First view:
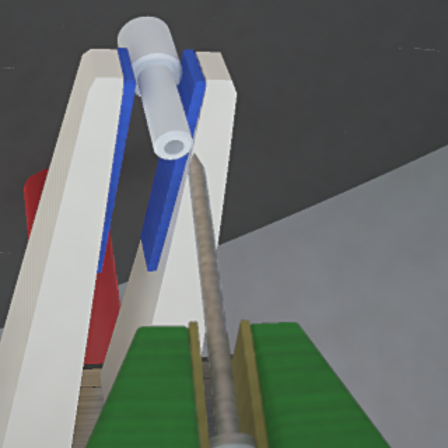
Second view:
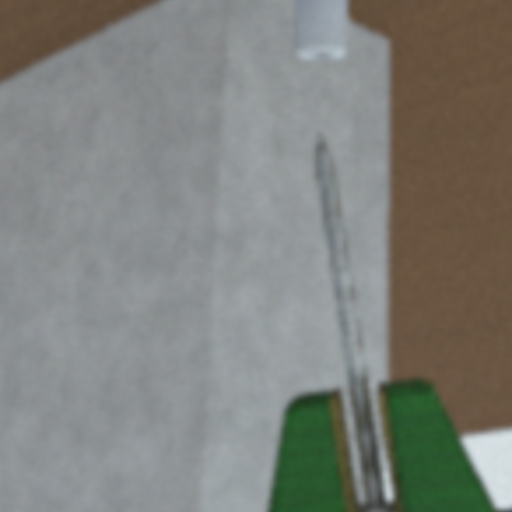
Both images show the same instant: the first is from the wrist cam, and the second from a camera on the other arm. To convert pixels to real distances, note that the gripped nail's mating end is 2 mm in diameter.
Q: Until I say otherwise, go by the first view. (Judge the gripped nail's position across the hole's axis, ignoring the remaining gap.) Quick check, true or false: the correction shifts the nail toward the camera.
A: False
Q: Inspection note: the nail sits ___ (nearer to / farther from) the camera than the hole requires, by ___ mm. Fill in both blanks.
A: Nearer to, 5.1 mm
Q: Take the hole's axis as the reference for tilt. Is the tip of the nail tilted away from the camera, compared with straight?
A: Yes
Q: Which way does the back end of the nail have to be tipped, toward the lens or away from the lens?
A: Away from the lens
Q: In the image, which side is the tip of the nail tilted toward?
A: Right
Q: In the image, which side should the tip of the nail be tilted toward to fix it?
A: Left
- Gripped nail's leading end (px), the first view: (194, 153)
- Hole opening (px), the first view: (174, 147)
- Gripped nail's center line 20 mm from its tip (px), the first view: (211, 287)
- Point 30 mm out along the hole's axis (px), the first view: (228, 354)
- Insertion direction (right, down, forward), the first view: [-0.13, -0.66, 0.74]
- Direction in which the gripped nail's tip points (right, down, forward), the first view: [0.00, -0.59, 0.81]
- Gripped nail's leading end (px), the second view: (319, 132)
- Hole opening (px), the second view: (321, 55)
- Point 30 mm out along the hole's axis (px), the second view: (326, 371)
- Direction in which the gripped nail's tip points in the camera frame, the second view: [-0.15, -0.99, 0.06]
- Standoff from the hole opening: 6.8 mm
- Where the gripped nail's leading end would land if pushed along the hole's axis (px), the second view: (318, 65)
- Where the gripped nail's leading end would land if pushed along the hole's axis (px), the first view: (182, 114)
